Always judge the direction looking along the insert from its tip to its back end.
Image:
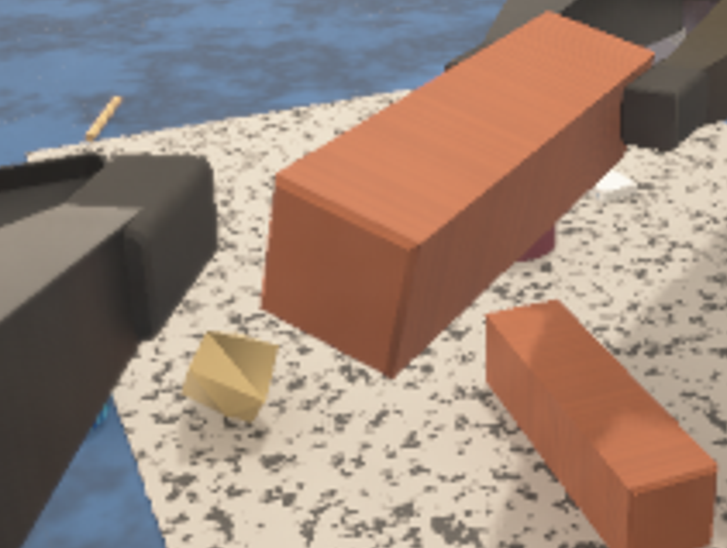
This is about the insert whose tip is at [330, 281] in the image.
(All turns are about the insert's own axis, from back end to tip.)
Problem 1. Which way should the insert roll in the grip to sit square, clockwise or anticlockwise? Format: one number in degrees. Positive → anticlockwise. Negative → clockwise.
15

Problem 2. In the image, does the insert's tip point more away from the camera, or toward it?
Toward
